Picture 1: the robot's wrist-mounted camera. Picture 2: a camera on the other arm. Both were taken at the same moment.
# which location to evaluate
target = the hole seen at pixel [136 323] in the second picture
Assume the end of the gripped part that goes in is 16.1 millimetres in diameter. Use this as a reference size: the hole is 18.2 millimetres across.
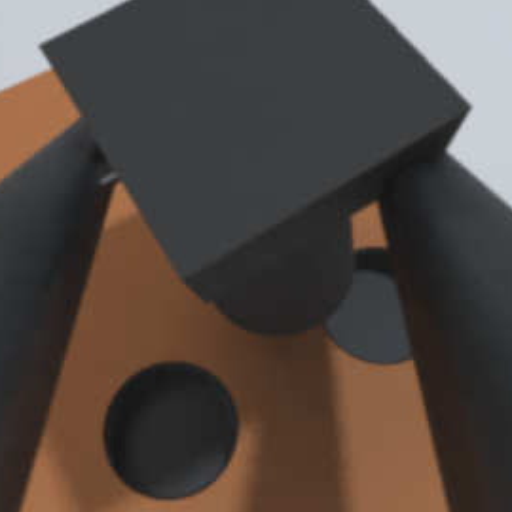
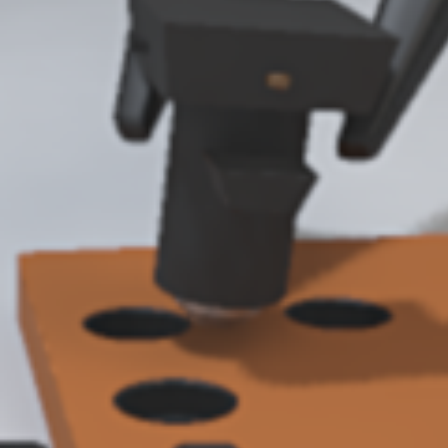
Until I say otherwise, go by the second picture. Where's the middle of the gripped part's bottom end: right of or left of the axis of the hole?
Right
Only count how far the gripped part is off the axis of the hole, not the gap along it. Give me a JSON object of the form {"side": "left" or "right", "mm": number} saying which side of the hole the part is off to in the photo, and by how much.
{"side": "right", "mm": 14}
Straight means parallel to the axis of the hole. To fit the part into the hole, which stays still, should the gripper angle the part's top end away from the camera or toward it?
Angle the top end 2 degrees away from the camera.
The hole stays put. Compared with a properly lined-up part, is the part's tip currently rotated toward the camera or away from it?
The tip is rotated 2° away from the camera.
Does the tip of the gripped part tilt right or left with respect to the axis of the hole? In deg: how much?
6 deg left
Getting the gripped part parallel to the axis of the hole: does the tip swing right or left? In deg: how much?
6 deg right
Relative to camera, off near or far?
Near
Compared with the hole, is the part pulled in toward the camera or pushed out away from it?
Pulled in
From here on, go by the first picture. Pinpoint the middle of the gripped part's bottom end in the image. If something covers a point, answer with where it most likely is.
[281, 282]
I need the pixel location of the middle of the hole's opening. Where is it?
[379, 303]
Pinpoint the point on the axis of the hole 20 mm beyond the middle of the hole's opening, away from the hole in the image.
[393, 242]
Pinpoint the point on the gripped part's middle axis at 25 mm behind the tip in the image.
[266, 199]
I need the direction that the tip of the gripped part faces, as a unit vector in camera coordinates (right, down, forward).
[0.11, 0.65, 0.75]
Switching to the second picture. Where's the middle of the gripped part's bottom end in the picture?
[215, 319]
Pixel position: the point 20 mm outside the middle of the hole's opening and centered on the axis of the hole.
[136, 214]
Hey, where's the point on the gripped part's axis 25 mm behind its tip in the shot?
[233, 179]
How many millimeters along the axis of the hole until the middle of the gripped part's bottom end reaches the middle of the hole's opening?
3 mm
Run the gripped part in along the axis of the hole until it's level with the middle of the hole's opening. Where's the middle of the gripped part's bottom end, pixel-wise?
[214, 337]
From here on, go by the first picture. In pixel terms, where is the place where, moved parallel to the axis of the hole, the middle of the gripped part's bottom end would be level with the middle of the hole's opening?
[281, 291]
